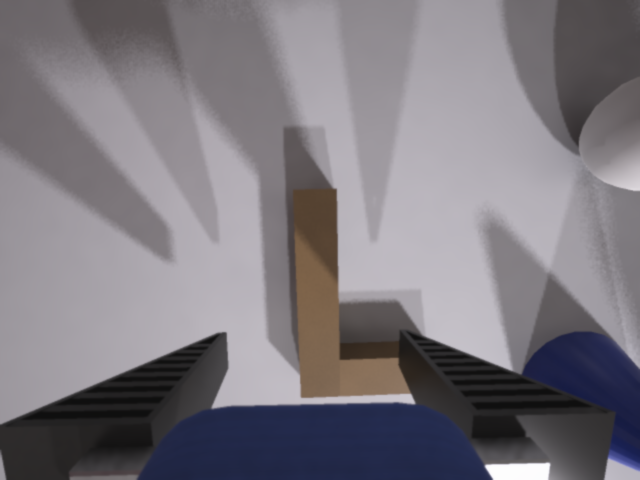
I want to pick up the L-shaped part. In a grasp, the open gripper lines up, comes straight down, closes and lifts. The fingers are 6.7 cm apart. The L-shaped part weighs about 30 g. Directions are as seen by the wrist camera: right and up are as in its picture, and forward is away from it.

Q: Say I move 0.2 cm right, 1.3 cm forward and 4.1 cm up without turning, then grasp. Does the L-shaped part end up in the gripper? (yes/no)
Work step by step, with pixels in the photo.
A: Open fingertips: (241, 243) and (394, 242)
Their height above the table: 0.6 cm
Way in: clear.
The fingers overlap it by 0.8 cm from their tips.
Width at the pads: 1.7 cm
Once gripped, the pads press on it head-on.
Weight: about 30 g
Center of mass: (340, 318), 3.6 cm horizontally from the middle of where it's gripped
The pads can hold that.
Answer: yes

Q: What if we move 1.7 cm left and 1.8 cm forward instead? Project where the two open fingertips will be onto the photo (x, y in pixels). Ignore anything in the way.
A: (204, 334) and (351, 331)
